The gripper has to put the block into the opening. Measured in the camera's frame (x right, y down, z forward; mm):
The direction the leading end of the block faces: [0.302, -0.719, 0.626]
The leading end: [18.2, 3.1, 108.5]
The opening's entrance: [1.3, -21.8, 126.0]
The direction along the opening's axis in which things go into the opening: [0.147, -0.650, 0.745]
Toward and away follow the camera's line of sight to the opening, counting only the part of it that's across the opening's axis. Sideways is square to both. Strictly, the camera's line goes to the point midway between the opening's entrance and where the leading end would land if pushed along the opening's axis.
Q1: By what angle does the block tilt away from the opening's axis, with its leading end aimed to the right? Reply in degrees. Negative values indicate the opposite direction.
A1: +8.7

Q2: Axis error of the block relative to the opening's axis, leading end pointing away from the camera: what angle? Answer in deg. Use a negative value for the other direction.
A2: -8.1

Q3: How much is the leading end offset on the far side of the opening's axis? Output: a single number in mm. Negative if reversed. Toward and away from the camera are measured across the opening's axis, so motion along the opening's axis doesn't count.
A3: +6.0

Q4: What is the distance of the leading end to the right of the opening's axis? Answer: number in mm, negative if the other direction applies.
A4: +21.4
